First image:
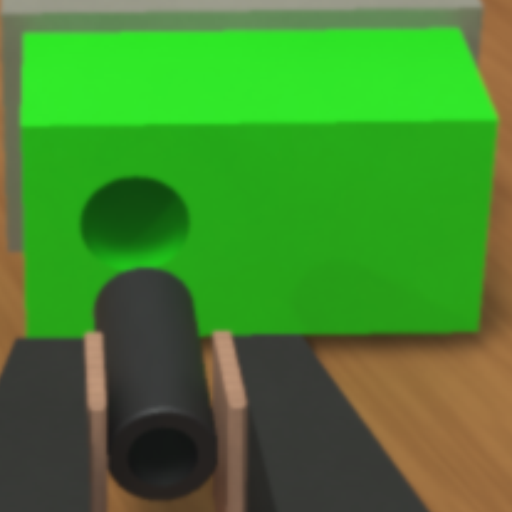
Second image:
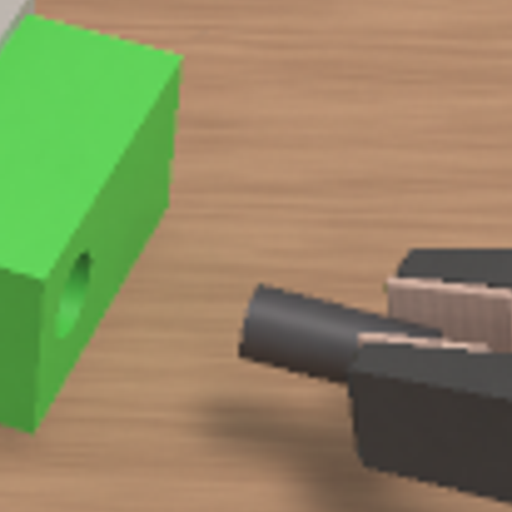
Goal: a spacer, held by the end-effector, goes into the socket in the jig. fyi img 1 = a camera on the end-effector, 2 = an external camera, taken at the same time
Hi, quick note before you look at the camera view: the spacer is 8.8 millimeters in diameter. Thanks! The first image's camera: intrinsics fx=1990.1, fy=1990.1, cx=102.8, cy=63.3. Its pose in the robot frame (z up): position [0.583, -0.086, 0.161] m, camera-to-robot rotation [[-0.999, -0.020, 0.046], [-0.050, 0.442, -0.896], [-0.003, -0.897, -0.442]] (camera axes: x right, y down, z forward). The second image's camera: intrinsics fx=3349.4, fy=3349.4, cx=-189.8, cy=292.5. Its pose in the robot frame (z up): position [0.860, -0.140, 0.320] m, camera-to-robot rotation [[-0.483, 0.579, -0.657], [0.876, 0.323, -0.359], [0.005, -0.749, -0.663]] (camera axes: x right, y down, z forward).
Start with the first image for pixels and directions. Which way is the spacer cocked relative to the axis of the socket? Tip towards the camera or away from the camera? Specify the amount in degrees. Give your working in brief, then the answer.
If it were straight, the spacer would be seen about 33° from end-on
It's seen about 32° from end-on
Its rear end leans 33 - 32 = 1° towards the camera, so its tip points away from the camera
Answer: 1 degree away

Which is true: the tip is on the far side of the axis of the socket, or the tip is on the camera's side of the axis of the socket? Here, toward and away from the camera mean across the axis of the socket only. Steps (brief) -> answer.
The first image: tip at [143, 310], socket at [134, 224]
The second image: tip at [251, 321], socket at [74, 295]
Let g be the gap along the axis, d the offset away from the first image's camera, and s the offset to the right in the first image
s ≈ 0.2 mm
In the first image it looks 7.5 mm out along the axis: 0.51 g + 0.86 d = 7.5
In the second image it looks 20.1 mm out along the axis: 0.97 g + 0.17 d + 0.16 s = 20.1
Solving: g = 21.4 mm, d = -4.0 mm
Answer: Camera's side
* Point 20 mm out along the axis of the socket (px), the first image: [143, 340]
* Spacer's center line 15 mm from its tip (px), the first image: [156, 410]
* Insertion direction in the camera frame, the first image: [-0.02, -0.44, 0.90]
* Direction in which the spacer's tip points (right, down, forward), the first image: [-0.05, -0.42, 0.91]
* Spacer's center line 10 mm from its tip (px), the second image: [336, 343]
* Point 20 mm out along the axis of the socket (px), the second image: [236, 344]
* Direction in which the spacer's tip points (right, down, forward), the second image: [-0.92, -0.24, 0.31]
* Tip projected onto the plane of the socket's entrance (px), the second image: [75, 269]
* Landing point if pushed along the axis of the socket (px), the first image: [134, 188]
